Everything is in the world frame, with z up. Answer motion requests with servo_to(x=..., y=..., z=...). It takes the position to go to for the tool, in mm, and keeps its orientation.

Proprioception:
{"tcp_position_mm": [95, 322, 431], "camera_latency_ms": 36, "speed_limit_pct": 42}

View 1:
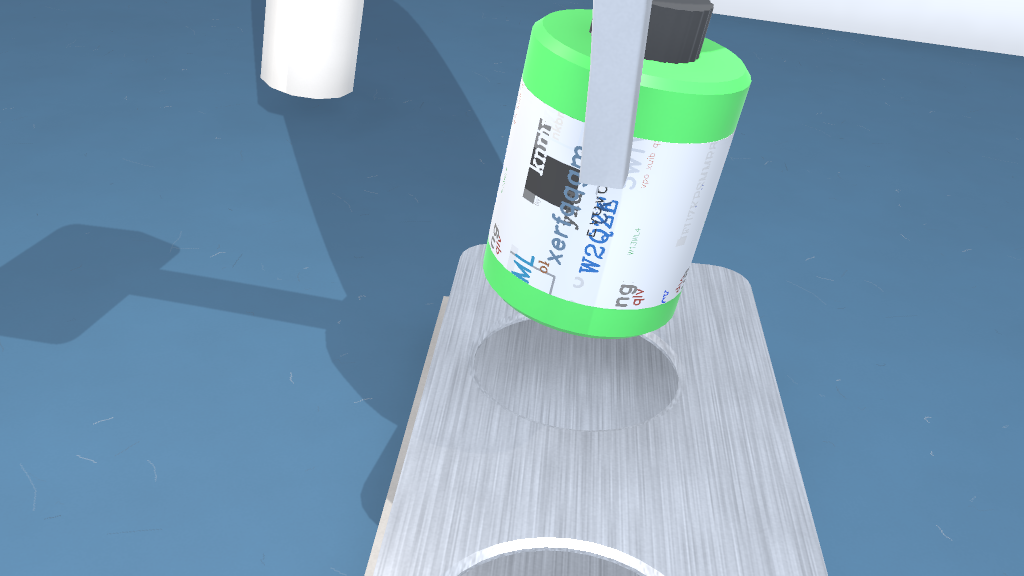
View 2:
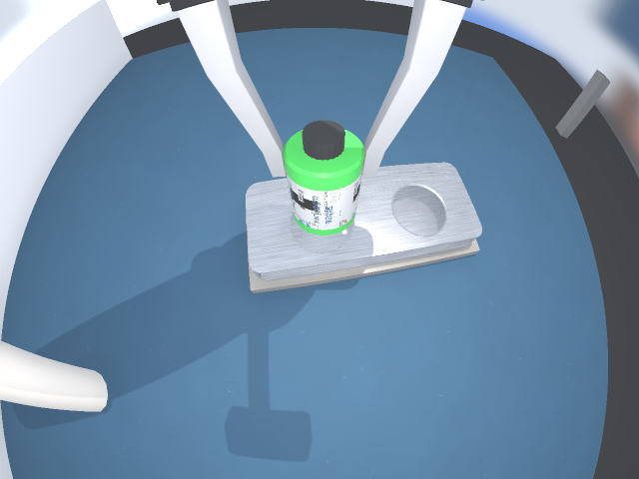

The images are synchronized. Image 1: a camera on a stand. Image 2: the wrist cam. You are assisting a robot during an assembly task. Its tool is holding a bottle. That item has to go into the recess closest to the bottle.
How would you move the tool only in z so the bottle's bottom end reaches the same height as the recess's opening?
servo_to(x=95, y=322, z=405)
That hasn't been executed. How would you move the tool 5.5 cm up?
servo_to(x=95, y=322, z=486)
